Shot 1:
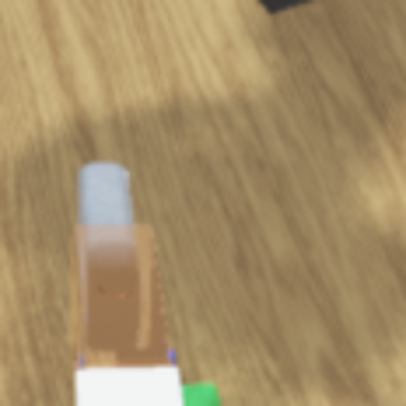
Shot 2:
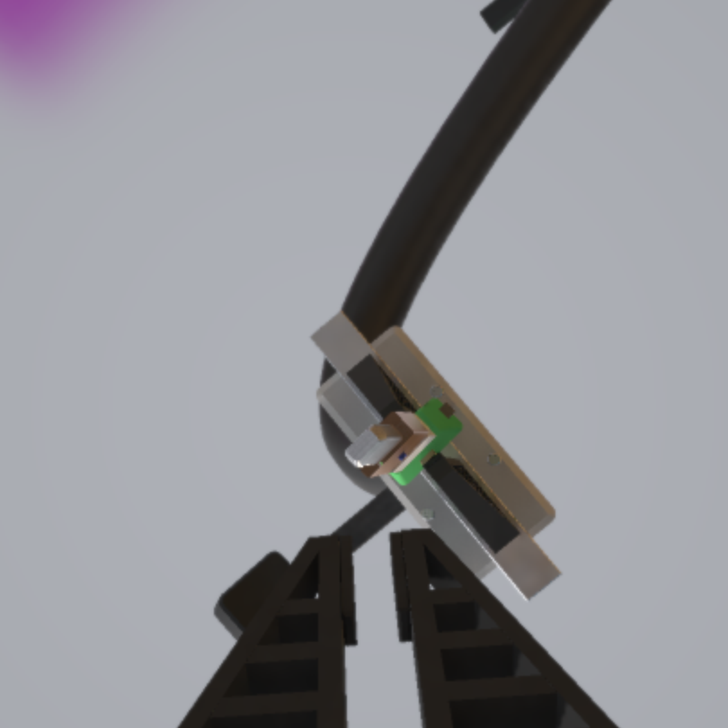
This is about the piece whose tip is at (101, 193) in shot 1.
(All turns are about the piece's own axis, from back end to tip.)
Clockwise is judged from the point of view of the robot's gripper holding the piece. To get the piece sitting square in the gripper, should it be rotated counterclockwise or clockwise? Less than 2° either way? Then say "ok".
counterclockwise
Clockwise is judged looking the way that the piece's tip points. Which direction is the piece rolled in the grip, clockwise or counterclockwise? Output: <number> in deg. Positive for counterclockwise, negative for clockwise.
-4.4
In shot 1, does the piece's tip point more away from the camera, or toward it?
away
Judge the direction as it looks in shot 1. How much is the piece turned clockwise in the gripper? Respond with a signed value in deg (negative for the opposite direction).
4.4
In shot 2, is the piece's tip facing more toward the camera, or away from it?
toward
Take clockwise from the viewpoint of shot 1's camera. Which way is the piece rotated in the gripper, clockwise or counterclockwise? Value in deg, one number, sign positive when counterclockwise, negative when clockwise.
-4.4
